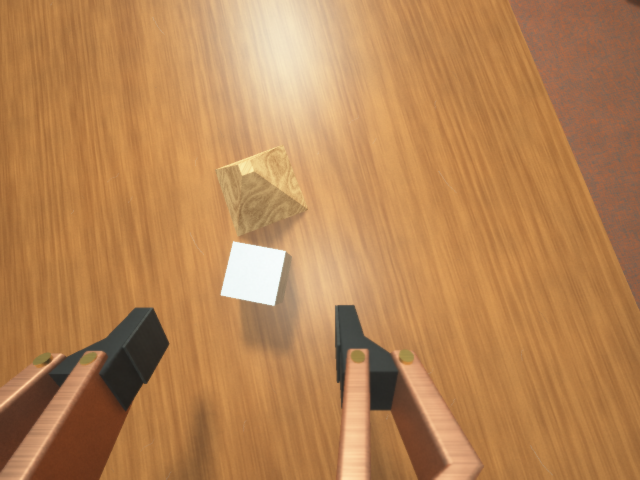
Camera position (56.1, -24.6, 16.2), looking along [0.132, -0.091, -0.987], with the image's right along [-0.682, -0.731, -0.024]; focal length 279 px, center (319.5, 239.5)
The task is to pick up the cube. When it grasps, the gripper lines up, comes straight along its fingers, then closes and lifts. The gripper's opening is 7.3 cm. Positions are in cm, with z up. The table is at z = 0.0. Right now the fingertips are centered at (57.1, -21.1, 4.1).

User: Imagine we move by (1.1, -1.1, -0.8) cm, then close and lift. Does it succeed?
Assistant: No.

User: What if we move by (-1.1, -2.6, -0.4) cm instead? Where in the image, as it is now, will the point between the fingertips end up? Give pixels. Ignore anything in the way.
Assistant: (311, 301)
